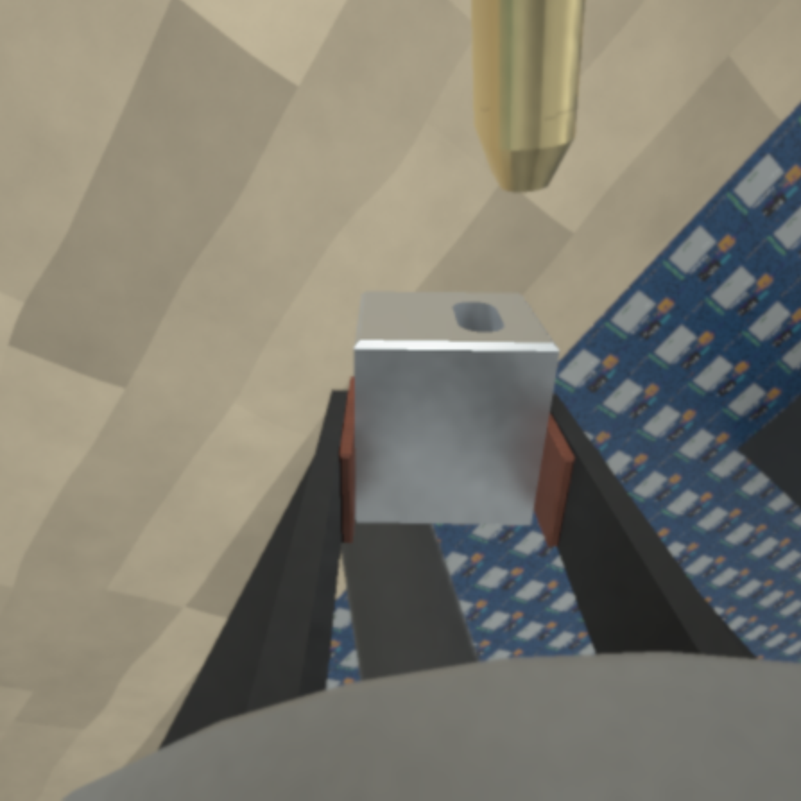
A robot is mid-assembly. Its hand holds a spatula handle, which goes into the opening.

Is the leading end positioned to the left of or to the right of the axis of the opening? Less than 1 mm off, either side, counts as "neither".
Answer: Right

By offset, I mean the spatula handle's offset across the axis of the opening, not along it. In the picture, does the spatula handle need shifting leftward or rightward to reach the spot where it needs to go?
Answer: It needs shifting leftward.

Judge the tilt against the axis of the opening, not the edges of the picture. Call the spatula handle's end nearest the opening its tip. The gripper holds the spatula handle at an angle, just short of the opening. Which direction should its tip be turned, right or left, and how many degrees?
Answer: Left, 6 degrees

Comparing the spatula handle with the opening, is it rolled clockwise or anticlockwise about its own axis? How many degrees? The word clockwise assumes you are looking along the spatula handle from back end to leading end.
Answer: 0°

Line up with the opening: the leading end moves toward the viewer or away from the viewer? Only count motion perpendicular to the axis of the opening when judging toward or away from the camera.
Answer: Away

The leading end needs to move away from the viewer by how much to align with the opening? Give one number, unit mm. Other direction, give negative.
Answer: 44.5

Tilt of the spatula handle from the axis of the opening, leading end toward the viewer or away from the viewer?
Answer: Away
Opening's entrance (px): (477, 315)
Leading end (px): (518, 177)
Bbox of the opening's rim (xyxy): [452, 301, 504, 332]
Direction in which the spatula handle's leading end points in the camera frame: [0.12, 0.82, 0.56]
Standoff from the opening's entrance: 29.1 mm
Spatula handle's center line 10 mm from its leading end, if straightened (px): (534, 45)
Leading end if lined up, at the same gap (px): (493, 142)
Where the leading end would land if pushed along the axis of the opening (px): (487, 453)
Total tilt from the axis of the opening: 11°
